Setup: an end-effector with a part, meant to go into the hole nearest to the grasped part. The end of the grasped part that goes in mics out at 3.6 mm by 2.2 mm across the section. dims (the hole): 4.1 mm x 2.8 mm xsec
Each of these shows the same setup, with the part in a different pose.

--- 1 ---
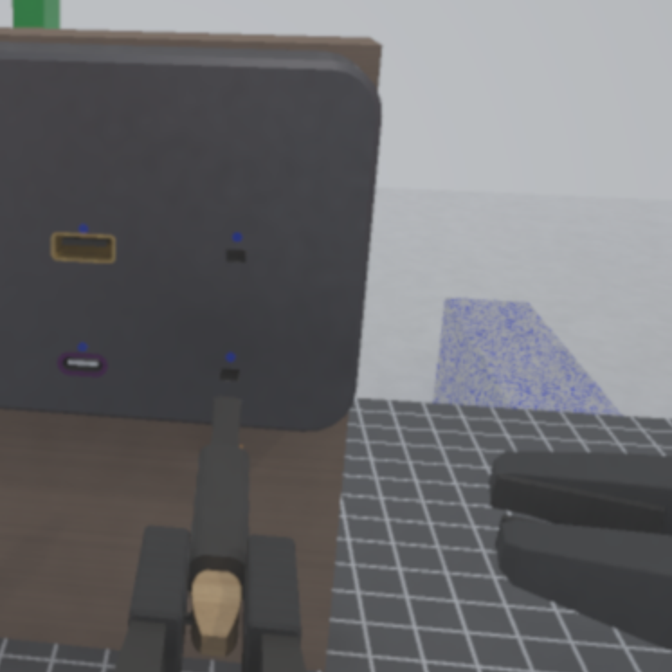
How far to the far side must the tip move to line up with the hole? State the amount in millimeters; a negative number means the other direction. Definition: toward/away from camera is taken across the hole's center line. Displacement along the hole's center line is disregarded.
-0.1
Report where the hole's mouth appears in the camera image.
[229, 374]
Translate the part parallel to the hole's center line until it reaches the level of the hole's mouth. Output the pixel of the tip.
[228, 375]

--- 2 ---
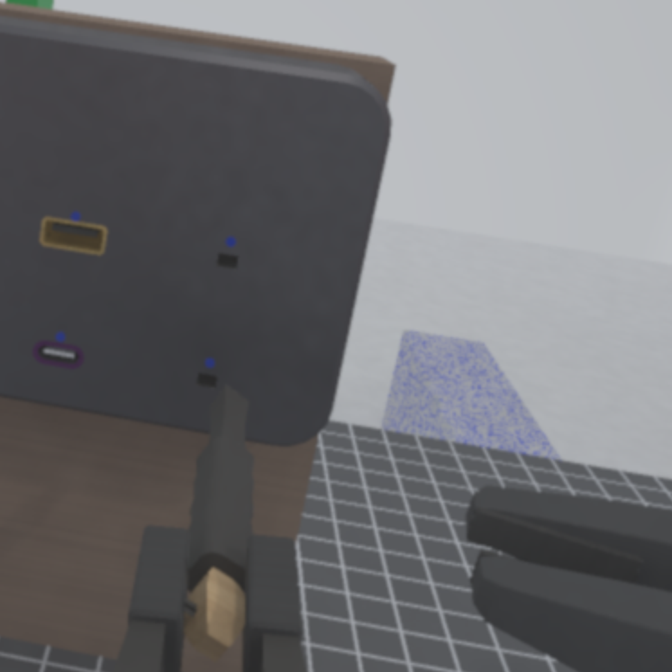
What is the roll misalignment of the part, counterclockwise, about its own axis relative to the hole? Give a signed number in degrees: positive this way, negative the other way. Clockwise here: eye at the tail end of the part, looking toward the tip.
-25
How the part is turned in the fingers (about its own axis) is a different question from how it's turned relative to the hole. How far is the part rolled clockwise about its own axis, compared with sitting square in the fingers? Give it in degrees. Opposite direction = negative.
31
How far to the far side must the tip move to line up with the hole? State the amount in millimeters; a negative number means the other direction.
1.4
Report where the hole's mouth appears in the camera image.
[206, 380]
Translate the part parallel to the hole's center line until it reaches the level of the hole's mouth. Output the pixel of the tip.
[230, 376]

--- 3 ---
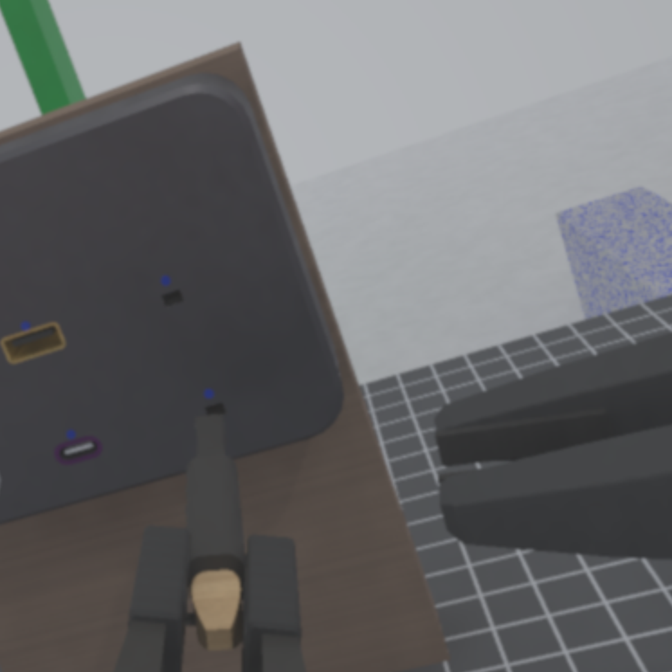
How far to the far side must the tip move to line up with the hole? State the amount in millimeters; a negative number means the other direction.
2.6
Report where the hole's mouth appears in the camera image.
[215, 410]
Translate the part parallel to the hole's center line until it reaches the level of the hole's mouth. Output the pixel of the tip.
[211, 399]

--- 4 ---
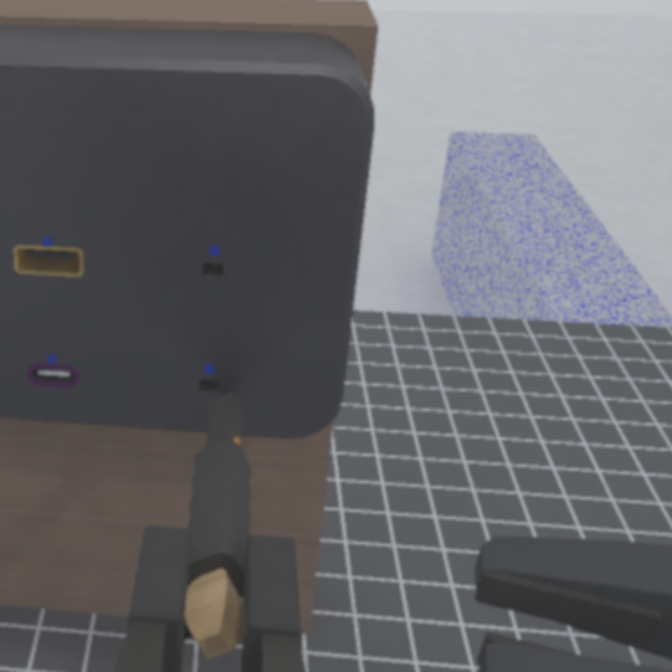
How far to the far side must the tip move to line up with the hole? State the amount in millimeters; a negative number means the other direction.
-1.9
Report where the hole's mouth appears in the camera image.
[208, 386]
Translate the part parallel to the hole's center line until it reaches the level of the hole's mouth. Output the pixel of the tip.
[226, 395]

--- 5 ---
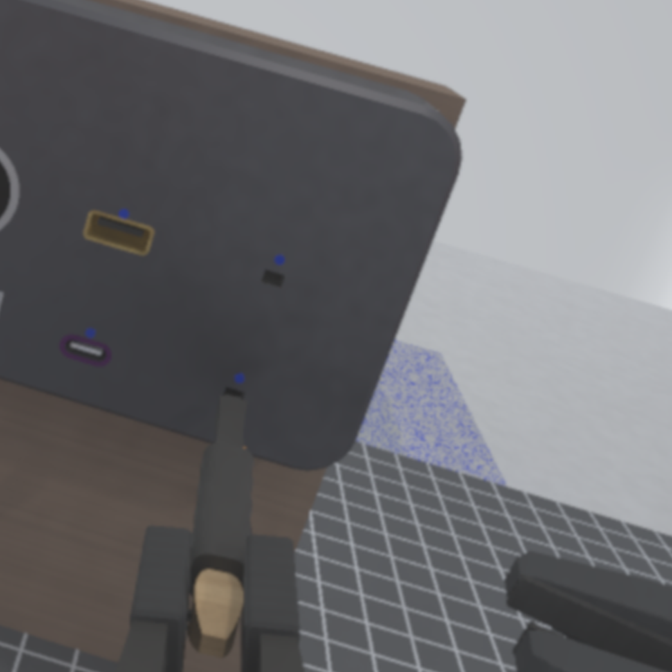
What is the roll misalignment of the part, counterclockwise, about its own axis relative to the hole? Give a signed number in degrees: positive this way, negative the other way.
6
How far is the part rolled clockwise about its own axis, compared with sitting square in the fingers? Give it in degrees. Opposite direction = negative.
8
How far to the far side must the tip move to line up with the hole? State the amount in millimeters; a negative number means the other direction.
1.0
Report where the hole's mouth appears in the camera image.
[233, 395]
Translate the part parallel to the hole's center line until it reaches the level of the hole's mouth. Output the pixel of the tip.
[232, 391]

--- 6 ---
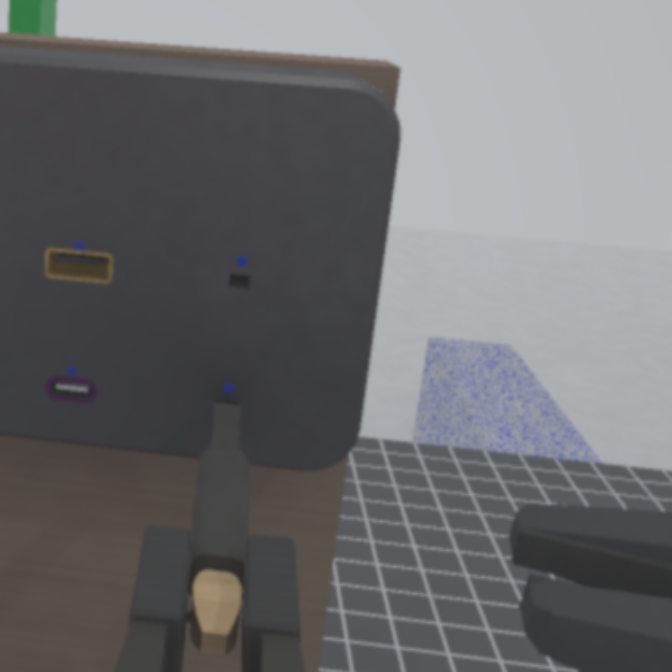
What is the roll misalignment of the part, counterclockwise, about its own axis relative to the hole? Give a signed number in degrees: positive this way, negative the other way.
0
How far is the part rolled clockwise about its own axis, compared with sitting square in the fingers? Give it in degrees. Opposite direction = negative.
2
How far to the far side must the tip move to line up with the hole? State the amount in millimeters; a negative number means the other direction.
-0.2
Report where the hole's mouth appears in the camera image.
[227, 407]
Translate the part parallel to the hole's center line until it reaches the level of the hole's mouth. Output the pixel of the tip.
[226, 407]

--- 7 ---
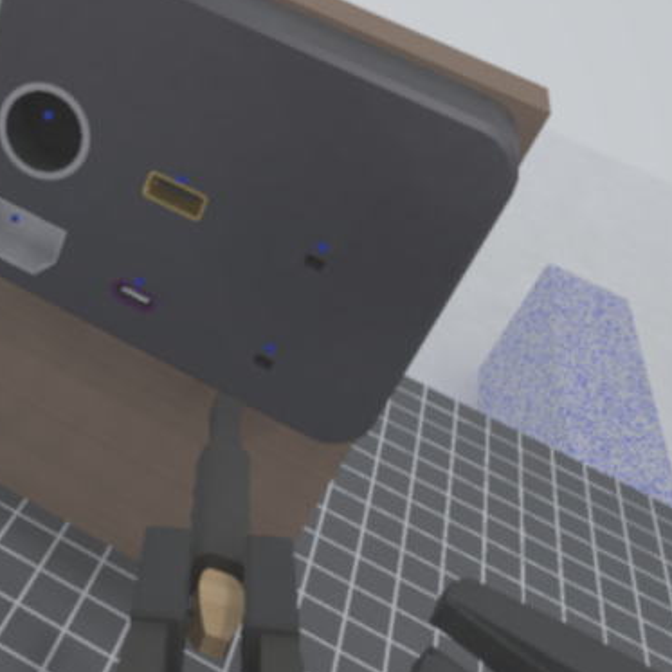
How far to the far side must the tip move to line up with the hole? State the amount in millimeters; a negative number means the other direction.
0.1
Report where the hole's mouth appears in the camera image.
[263, 362]
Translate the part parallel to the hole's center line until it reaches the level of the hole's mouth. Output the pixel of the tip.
[249, 354]

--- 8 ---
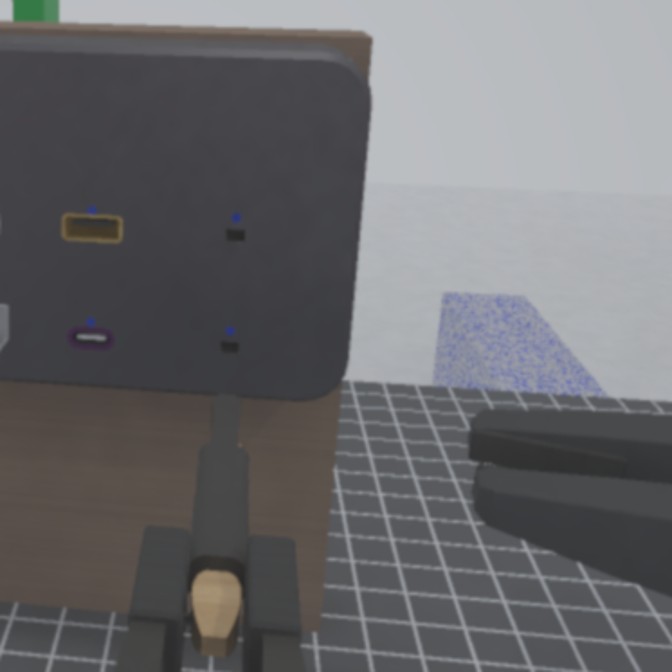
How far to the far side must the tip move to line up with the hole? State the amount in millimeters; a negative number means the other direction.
0.0
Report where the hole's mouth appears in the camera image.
[229, 347]
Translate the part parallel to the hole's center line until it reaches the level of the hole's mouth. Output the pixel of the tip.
[229, 347]
